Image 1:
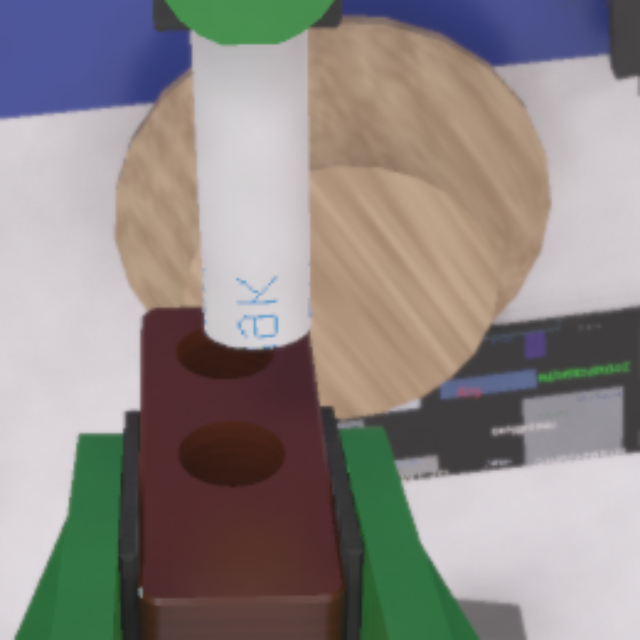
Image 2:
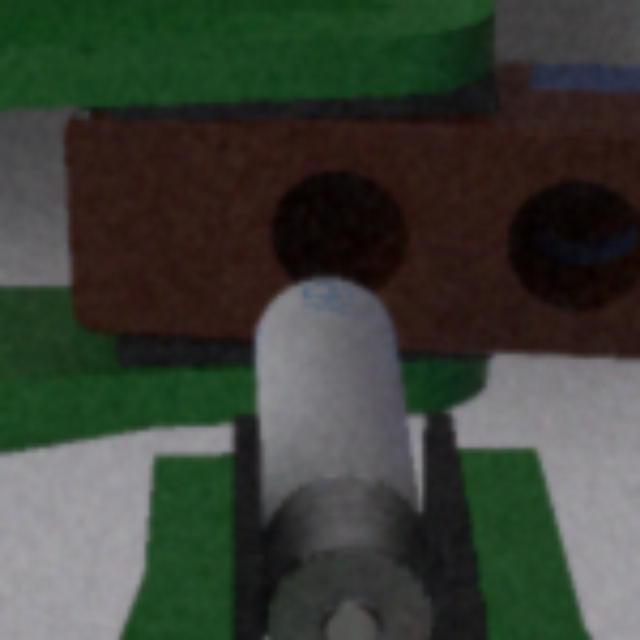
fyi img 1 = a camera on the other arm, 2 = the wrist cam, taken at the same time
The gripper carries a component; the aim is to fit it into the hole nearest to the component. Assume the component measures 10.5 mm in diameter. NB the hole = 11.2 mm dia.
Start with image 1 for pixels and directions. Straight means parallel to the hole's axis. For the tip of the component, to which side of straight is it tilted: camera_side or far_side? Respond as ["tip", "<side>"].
["tip", "camera_side"]

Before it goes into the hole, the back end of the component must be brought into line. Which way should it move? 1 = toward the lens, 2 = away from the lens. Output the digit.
1

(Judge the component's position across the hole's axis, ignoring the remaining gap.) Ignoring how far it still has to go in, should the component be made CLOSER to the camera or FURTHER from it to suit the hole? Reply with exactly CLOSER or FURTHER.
CLOSER

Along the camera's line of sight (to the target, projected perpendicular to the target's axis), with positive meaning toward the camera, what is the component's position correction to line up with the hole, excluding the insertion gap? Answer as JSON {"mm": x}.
{"mm": 0.9}

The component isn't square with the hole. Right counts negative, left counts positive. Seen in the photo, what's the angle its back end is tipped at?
2°

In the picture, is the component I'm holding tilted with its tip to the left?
No

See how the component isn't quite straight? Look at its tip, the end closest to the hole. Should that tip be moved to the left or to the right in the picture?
Left

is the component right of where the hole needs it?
yes
